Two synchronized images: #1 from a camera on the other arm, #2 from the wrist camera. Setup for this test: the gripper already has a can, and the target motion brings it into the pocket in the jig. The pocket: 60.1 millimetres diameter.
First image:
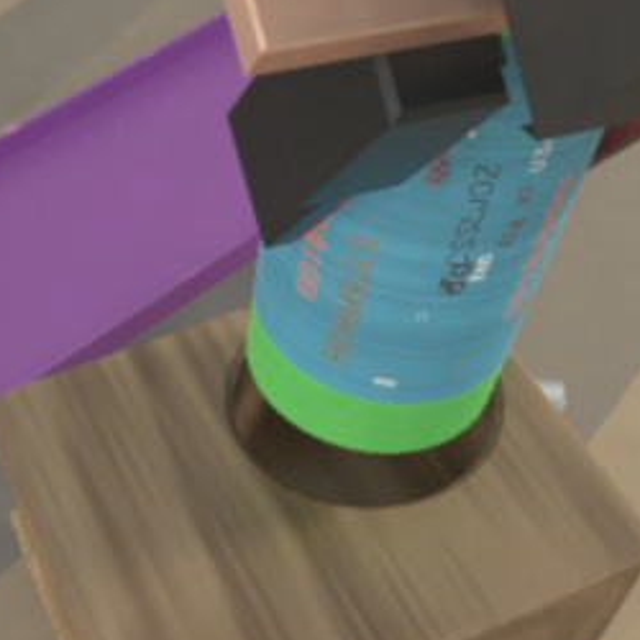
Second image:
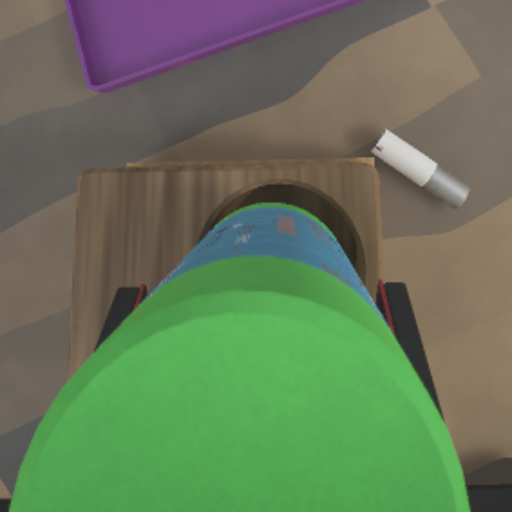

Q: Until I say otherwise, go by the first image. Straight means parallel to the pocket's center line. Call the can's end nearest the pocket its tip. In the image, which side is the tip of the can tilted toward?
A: Left
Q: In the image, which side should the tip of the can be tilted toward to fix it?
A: Right
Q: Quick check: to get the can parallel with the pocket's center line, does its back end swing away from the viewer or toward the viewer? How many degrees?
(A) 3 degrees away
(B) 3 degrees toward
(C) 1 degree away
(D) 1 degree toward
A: B
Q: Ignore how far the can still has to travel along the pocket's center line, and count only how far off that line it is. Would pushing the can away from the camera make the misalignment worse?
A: No
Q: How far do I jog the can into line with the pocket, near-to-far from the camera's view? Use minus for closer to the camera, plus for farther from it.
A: +2 mm
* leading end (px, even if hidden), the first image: (368, 362)
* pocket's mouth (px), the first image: (363, 393)
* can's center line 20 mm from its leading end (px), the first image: (387, 291)
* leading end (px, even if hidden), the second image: (270, 281)
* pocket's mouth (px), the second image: (278, 267)
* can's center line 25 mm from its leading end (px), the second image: (267, 304)
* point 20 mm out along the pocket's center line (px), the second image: (270, 281)
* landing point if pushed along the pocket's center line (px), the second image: (275, 272)
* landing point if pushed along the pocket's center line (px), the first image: (363, 401)
